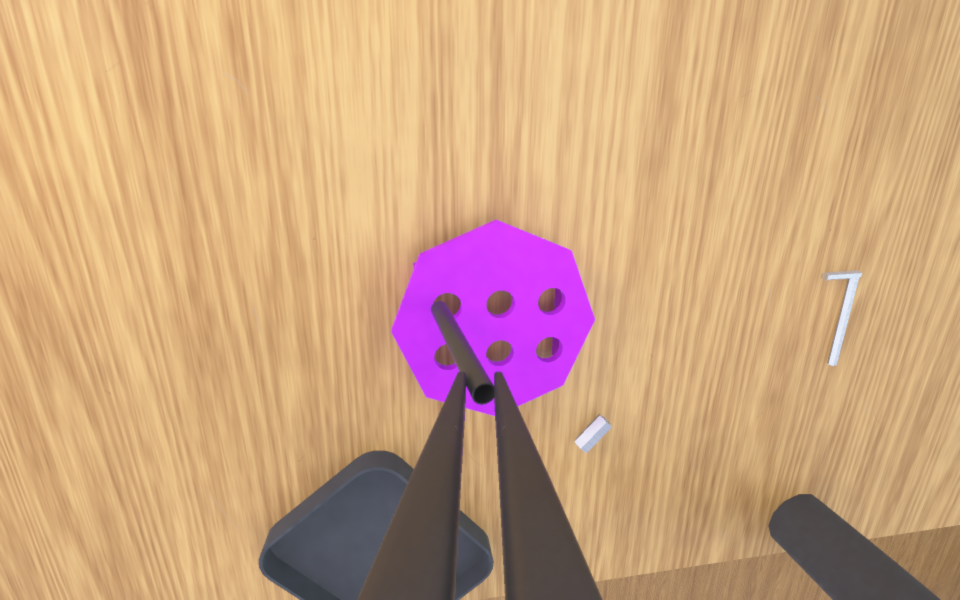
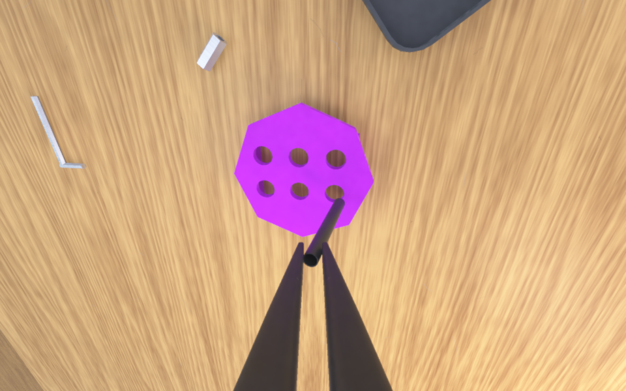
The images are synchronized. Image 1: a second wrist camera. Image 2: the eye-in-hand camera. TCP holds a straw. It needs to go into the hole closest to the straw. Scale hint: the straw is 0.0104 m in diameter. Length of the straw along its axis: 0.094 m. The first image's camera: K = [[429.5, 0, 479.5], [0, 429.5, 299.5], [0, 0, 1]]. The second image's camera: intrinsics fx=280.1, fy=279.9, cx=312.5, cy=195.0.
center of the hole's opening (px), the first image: x=447, y=307
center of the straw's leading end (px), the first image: x=439, y=308
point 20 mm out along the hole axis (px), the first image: x=450, y=317
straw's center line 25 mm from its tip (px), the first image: x=448, y=325
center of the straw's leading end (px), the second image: x=339, y=203
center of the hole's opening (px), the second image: x=334, y=193
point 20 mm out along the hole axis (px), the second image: x=332, y=203
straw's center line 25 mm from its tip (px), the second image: x=333, y=214
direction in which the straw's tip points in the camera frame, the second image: [0.28, -0.36, 0.89]
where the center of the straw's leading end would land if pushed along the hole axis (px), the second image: x=340, y=197
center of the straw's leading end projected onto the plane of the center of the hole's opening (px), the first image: x=437, y=302
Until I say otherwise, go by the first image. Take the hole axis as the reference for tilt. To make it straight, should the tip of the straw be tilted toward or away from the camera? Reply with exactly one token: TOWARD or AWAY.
AWAY
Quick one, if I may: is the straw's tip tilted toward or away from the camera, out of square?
Toward
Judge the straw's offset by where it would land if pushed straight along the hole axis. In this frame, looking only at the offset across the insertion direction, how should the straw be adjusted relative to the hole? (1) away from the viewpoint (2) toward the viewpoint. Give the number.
1
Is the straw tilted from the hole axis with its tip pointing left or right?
left
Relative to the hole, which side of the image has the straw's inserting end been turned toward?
Left
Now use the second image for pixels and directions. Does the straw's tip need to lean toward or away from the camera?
It needs to lean toward the camera.
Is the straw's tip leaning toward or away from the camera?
It's leaning away from the camera.
